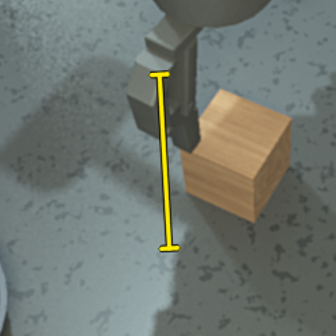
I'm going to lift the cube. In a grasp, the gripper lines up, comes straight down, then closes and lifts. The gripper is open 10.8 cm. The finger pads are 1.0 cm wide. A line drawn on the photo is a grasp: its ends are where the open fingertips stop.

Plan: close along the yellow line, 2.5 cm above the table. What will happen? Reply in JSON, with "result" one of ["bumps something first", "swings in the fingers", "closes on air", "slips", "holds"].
{"result": "closes on air"}
